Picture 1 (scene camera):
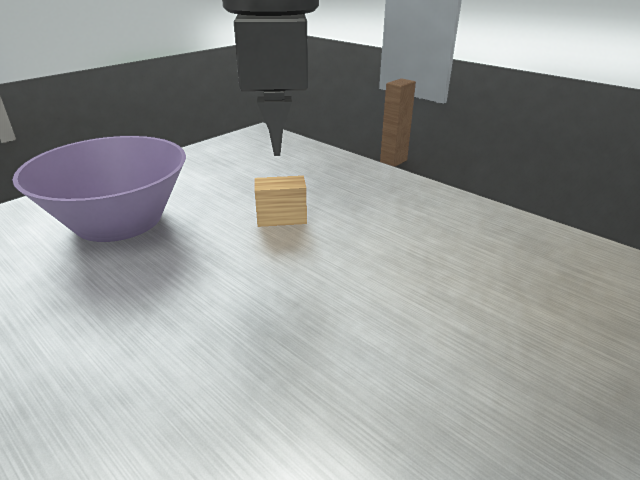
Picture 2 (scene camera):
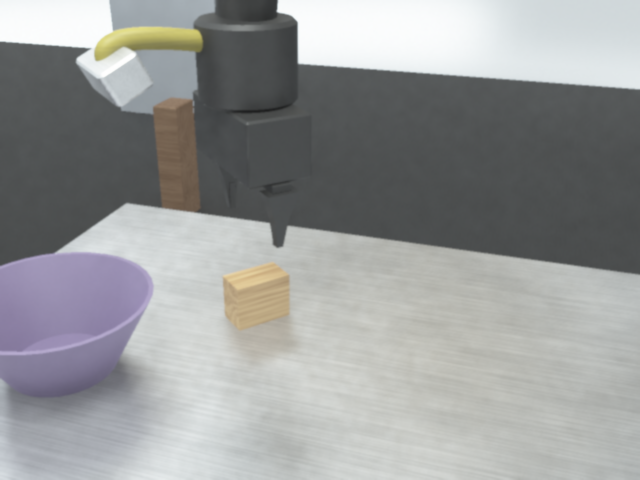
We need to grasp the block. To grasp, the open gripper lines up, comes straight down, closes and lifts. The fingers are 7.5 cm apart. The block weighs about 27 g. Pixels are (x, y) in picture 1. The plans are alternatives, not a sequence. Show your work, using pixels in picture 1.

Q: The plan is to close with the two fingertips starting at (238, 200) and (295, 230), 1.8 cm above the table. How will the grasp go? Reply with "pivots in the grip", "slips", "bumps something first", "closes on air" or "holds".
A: Way in: clear.
The fingers overlap it by 1.9 cm from their tips.
They meet a corner or a slope.
That's too steep for friction to hold.
Answer: slips

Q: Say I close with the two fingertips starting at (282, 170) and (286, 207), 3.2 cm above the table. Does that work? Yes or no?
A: Way in: clear.
The fingers overlap it by 0.5 cm from their tips.
Width at the pads: 2.5 cm
Once gripped, the pads press on it head-on.
Weight: about 27 g
Center of mass: (280, 200), 0.4 cm horizontally from the middle of where it's gripped
The pads can hold that.
Answer: Yes

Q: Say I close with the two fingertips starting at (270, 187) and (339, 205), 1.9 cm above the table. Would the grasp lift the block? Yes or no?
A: Way in: clear.
The fingers overlap it by 1.8 cm from their tips.
They meet a corner or a slope.
That's too steep for friction to hold.
Answer: No

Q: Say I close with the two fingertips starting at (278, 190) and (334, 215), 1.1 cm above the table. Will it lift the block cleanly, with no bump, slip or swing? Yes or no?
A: Way in: clear.
The fingers overlap it by 2.6 cm from their tips.
They meet a corner or a slope.
That's too steep for friction to hold.
Answer: No

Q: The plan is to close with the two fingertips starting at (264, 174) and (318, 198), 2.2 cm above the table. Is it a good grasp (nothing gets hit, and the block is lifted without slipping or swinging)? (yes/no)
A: Way in: clear.
The fingers overlap it by 1.5 cm from their tips.
They only catch its edge, so the first finger pushes it aside.
Answer: no
